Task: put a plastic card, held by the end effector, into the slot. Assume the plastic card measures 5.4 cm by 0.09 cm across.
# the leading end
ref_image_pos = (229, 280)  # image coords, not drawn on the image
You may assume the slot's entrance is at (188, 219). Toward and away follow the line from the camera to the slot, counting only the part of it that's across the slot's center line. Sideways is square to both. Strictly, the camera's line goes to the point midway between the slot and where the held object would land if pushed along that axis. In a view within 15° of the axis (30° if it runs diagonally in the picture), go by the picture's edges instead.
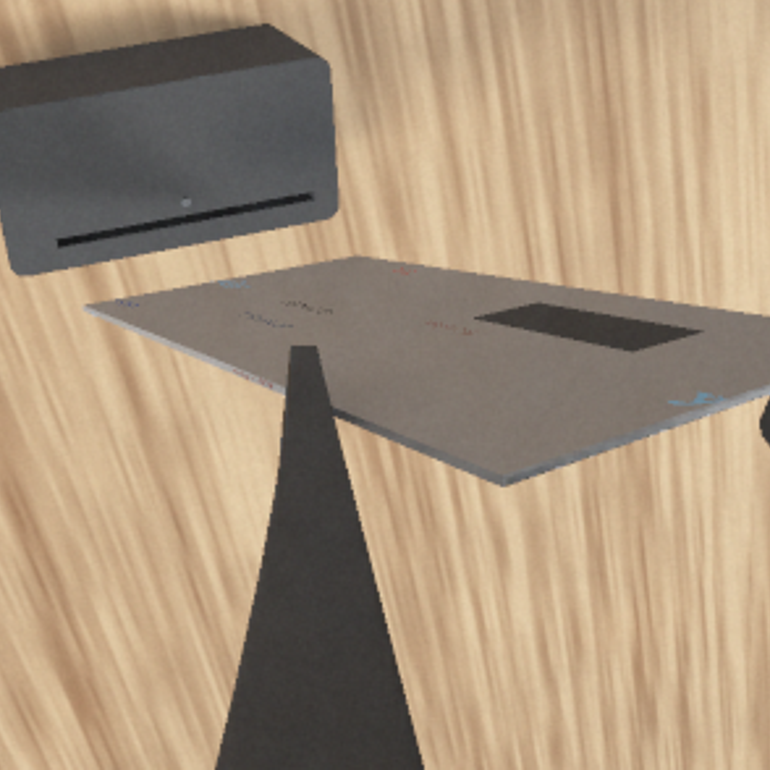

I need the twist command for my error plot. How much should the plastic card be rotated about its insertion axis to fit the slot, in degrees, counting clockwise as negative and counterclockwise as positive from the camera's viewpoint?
7.4°
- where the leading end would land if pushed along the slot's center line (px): (189, 205)
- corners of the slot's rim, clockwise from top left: (59, 239), (311, 192), (312, 200), (60, 247)

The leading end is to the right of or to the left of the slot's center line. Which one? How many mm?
right, 2 mm

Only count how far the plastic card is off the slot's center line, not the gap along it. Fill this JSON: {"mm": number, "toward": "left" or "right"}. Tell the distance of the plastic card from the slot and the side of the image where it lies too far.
{"mm": 2, "toward": "right"}

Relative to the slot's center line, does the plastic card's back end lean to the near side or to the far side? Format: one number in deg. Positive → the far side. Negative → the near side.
-9.0

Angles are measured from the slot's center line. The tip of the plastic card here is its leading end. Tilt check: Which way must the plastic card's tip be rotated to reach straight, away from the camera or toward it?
The tip must be rotated 9.0° toward the camera.

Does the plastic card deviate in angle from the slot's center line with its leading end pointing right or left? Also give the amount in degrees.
left, 22.6°

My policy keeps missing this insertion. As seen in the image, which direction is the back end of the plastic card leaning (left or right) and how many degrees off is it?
Right, 22.6 degrees

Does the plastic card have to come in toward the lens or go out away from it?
out

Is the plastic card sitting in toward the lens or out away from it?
in
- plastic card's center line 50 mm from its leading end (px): (437, 329)
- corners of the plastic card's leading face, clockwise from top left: (90, 303), (350, 256), (350, 261), (90, 309)
